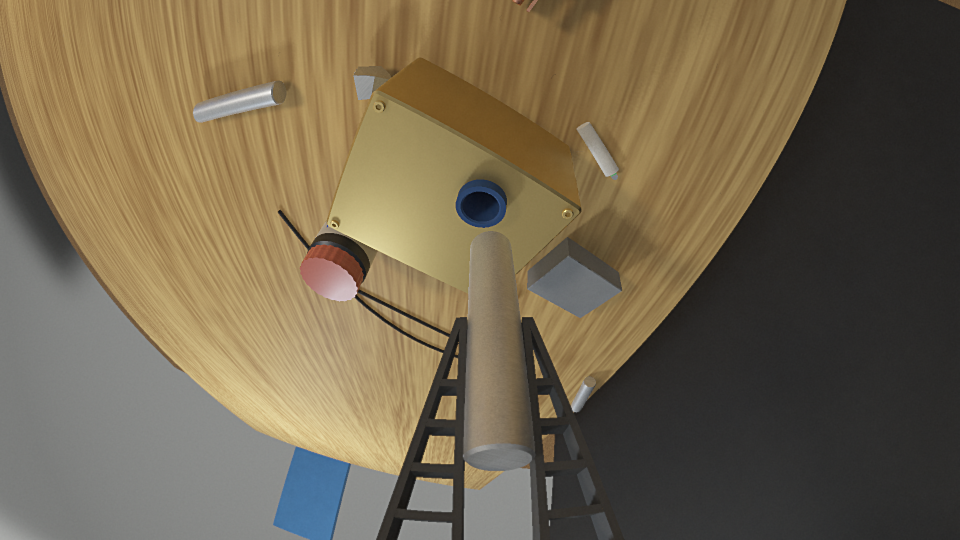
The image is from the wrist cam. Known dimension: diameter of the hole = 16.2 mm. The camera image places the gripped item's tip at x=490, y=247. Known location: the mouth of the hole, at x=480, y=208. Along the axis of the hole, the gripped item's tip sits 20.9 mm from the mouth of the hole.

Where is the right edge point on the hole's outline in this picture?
x=499, y=211
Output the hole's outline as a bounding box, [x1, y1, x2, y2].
[462, 192, 499, 222]
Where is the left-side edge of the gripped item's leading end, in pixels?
x=472, y=245
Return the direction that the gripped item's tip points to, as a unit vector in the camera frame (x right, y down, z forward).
[0.00, -0.60, 0.80]
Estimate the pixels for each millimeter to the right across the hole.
2.3
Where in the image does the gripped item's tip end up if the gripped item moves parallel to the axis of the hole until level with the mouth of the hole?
x=495, y=215
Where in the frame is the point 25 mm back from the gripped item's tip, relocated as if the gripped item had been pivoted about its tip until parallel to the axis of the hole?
x=483, y=296
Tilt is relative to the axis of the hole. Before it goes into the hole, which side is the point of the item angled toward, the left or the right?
It's angled toward the left.
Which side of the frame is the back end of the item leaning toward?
Right
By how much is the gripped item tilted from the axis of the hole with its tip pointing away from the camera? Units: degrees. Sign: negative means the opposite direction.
+10
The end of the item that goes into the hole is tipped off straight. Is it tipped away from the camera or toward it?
away
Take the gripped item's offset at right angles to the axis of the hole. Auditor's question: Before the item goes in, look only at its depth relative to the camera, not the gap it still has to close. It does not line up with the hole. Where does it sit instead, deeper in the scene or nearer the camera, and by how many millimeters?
Deeper in the scene, 2.6 mm
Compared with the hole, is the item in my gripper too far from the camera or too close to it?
It's too far from the camera.
